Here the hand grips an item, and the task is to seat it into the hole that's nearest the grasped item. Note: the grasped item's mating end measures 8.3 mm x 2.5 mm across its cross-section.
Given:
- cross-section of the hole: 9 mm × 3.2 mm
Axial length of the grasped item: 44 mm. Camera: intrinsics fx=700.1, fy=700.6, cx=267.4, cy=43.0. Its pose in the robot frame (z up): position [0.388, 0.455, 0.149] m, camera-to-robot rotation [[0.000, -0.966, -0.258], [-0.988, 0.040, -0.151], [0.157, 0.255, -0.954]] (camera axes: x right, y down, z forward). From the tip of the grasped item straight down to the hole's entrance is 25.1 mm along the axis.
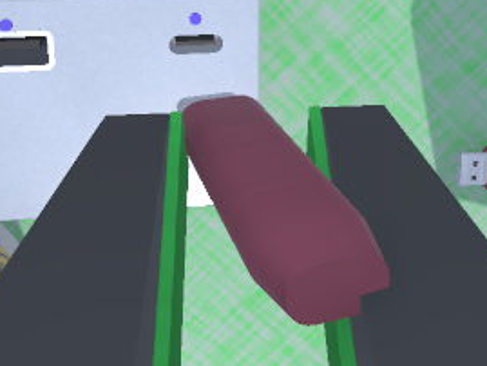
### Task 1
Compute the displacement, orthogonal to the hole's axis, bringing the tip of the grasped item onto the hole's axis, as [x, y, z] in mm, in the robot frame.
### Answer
[1.5, 0.0, 0.0]
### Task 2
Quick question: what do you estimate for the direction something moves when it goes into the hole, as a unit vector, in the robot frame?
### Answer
[0.00, 0.00, -1.00]
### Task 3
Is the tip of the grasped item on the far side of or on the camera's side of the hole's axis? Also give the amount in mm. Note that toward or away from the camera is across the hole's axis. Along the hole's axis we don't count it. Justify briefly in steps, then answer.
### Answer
Leading end at [206, 103], hole at [196, 44]
Gap along the axis ≈ 25.1 mm
Pushed straight in, it lands at [196, 52]
Its miss has a component of 8.4 px away from the camera
Scale that way ≈ 5.74 px/mm
Offset = 8.4 / 5.74 = 1.5 mm
Answer: 1.5 mm to the far side
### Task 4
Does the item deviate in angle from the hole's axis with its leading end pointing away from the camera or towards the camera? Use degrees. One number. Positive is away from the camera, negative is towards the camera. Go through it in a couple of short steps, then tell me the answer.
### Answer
Leading end at [206, 103]
30 mm back along its center line: [280, 207]
If it were straight, that would be at [230, 211]
The difference has a component of 10.2 px away from the camera
At about 9.53 px/mm, that's 10.2 / 9.53 = 1.1 mm
Its back end leans asin(1.1 / 30) = 2° that way, so its leading end points towards the camera
Answer: -2
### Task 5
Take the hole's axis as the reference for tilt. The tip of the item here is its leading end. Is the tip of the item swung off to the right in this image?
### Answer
No.
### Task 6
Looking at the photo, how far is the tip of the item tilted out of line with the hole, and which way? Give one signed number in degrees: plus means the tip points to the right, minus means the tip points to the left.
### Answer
-9°
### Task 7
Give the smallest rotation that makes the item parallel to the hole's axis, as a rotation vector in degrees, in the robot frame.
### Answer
[-9, 0, 0]
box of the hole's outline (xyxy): [169, 34, 222, 54]
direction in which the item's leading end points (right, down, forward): [-0.31, -0.25, 0.92]
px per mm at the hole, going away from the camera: 5.8
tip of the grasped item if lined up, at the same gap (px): [207, 92]
